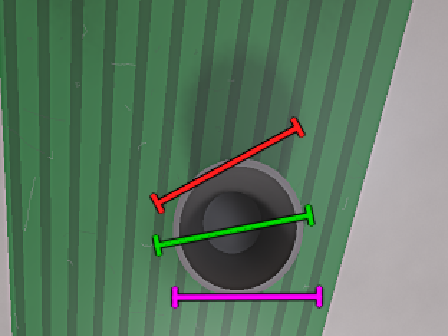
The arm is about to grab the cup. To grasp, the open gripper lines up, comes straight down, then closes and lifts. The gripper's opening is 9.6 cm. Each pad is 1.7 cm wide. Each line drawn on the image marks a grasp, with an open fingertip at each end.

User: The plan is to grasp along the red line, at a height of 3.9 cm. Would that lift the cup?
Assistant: No.
